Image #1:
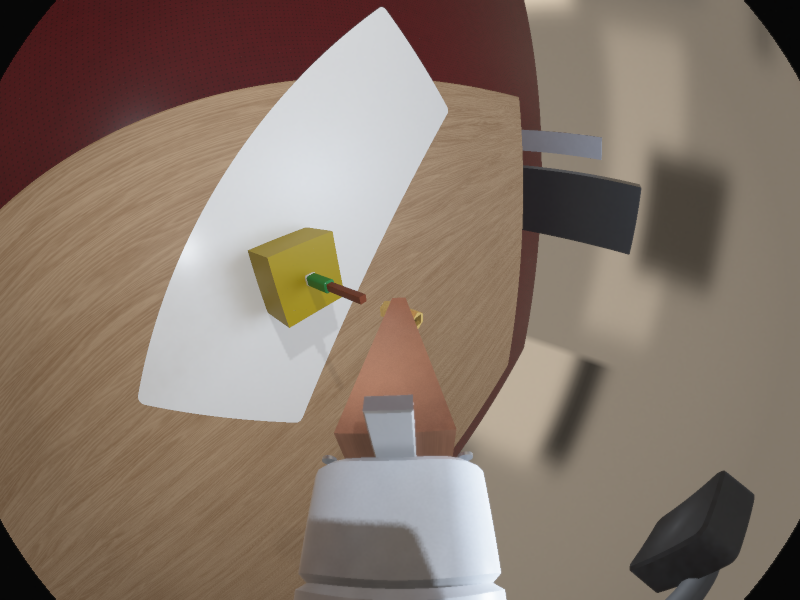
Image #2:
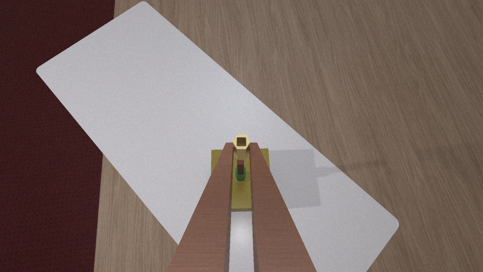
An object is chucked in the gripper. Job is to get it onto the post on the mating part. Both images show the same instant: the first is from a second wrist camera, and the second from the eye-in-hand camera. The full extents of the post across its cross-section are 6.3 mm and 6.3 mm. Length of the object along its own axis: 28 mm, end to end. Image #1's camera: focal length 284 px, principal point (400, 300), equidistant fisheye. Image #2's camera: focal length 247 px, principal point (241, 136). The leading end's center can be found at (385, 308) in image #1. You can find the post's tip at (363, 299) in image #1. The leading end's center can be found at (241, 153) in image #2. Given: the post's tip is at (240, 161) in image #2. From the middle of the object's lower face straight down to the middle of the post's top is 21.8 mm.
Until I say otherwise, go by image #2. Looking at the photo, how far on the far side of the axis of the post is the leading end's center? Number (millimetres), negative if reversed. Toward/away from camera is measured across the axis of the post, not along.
1

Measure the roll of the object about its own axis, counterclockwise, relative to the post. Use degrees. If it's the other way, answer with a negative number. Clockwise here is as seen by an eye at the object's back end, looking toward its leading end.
-1.5
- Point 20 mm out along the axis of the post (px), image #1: (382, 306)
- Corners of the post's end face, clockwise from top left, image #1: (359, 297), (365, 293), (366, 301), (360, 304)
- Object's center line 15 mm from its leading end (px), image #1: (401, 314)
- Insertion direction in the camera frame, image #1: [-0.77, -0.26, 0.58]
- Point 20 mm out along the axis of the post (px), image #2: (240, 154)
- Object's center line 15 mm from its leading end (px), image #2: (241, 147)
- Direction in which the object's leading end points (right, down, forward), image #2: [0.00, 0.36, 0.93]
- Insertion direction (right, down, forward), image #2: [0.00, 0.36, 0.93]
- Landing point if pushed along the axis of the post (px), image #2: (241, 160)
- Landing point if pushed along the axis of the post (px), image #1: (363, 300)
